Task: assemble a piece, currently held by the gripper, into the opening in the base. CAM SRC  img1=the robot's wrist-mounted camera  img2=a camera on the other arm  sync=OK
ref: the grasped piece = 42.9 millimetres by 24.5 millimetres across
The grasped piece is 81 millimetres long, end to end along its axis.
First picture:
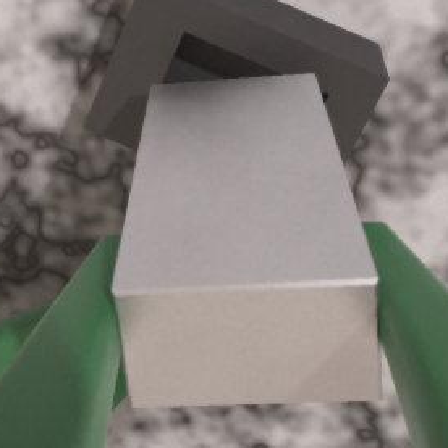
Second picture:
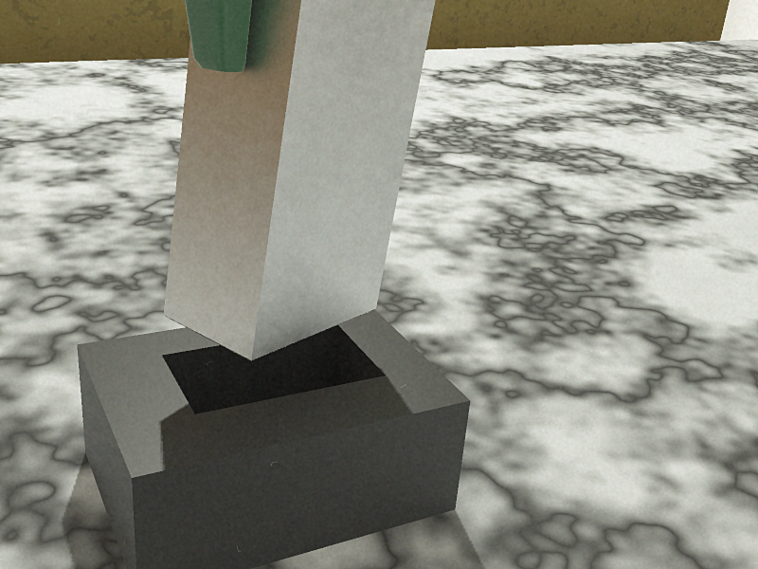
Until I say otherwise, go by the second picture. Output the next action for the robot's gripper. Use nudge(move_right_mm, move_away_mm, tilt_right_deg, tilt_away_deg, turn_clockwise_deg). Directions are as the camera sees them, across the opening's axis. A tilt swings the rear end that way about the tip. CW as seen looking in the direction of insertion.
nudge(-0.1, -0.3, -6, -3, 28)
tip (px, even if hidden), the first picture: (235, 119)
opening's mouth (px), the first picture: (238, 100)
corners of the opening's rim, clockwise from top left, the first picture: (184, 31), (329, 94), (291, 168), (151, 106)
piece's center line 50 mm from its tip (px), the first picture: (242, 234)
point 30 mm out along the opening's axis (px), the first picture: (228, 149)
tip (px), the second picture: (275, 313)
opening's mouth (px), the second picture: (273, 365)
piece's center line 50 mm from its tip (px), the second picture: (309, 87)
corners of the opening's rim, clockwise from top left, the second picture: (161, 355), (338, 325), (385, 375), (194, 414)
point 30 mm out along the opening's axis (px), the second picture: (277, 242)
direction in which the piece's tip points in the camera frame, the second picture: [-0.18, 0.91, 0.37]
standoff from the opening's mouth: 12.9 mm
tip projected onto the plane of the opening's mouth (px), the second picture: (274, 364)
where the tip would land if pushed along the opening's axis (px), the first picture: (239, 100)
